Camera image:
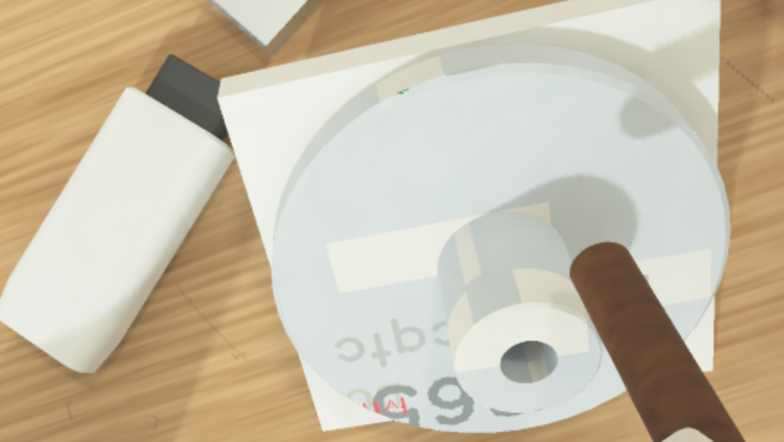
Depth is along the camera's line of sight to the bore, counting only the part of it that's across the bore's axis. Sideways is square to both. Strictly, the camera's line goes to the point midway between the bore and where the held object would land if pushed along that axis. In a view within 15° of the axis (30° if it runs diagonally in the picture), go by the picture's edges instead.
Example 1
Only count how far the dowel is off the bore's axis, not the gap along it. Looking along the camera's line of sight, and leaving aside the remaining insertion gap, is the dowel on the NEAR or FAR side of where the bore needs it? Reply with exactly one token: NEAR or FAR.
NEAR
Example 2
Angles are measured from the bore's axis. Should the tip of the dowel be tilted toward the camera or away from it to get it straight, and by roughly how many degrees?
Away from the camera, 3°
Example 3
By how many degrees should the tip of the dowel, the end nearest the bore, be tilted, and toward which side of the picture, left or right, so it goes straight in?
4° to the right
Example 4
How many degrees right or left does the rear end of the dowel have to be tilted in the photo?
4° left.
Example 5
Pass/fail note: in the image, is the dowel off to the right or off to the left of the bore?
Off to the right
